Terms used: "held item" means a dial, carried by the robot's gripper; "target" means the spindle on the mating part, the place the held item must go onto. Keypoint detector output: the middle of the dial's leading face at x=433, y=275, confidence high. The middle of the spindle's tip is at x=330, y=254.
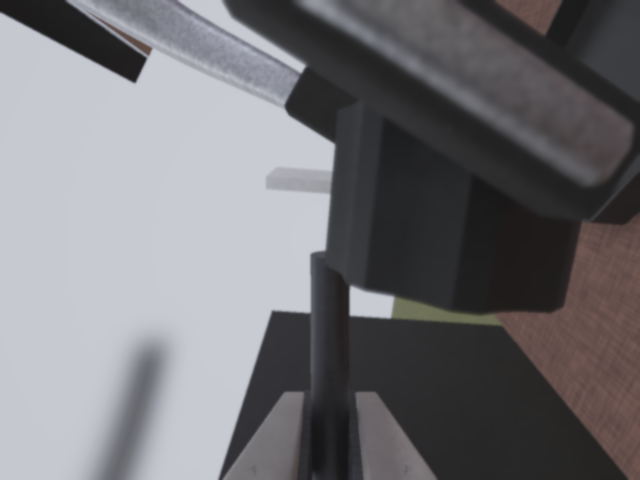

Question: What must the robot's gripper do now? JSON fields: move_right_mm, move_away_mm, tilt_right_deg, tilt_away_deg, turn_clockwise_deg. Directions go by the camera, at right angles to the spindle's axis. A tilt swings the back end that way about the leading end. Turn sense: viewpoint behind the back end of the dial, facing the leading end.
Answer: {"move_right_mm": -14.6, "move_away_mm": 17.3, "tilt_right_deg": -5, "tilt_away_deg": -1, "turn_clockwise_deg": 0}
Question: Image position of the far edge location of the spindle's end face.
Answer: x=332, y=250
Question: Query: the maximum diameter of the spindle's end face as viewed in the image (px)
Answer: 40
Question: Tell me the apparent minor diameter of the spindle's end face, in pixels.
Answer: 8
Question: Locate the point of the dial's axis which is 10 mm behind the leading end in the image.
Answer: x=445, y=190
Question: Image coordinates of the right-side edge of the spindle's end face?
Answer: x=350, y=254
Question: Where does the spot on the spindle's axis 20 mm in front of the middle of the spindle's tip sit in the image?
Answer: x=330, y=136
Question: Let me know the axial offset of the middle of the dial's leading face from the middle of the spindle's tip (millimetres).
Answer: 1
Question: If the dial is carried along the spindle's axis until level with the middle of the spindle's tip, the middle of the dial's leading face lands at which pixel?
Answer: x=432, y=285
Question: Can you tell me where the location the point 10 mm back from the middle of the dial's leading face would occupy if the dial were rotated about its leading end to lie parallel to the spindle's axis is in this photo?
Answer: x=437, y=190
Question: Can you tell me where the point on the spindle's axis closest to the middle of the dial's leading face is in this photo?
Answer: x=330, y=247
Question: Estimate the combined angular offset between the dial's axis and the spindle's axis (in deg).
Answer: 5
